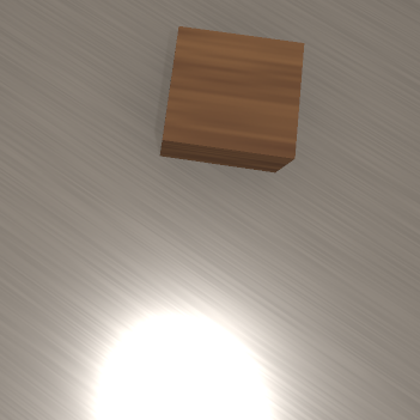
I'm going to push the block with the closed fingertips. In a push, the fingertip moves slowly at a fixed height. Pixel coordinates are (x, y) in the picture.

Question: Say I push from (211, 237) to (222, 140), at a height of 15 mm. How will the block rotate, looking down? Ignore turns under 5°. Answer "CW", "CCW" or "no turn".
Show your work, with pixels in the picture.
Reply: In the picture, it goes mostly up.
The center of mass is at (228, 102).
The push's line passes through the center of mass.
Pushing up, through the center of mass, slides it with almost no turn.
Answer: no turn
